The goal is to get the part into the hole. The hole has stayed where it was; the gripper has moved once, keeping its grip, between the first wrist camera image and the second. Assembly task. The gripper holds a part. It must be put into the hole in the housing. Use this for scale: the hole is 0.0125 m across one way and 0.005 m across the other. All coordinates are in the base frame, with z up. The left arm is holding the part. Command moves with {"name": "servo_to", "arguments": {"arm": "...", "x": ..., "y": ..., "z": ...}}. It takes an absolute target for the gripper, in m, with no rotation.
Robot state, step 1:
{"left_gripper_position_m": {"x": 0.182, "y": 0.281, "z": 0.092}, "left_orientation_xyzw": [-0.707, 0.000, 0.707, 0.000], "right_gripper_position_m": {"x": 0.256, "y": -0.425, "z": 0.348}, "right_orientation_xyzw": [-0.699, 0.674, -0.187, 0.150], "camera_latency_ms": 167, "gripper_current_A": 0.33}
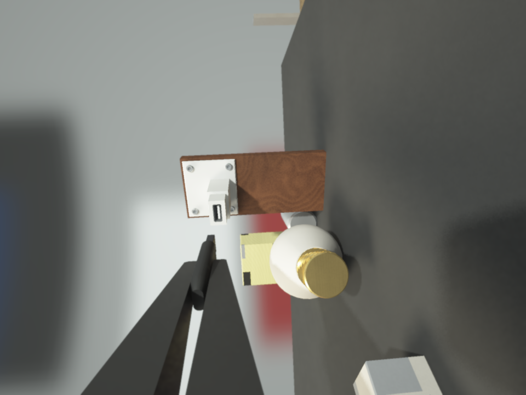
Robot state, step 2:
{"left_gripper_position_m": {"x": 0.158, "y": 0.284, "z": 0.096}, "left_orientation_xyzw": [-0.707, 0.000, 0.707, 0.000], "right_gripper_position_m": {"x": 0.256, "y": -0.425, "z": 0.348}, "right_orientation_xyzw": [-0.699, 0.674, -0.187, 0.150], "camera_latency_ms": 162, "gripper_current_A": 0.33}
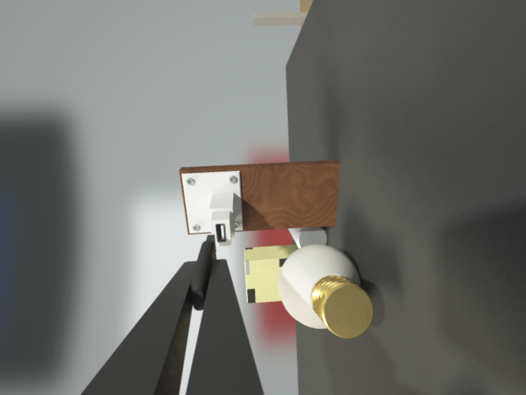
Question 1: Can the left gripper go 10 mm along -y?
{"name": "servo_to", "arguments": {"arm": "left", "x": 0.158, "y": 0.274, "z": 0.096}}
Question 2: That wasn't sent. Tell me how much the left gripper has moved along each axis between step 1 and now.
{"x": -0.024, "y": 0.003, "z": 0.004}
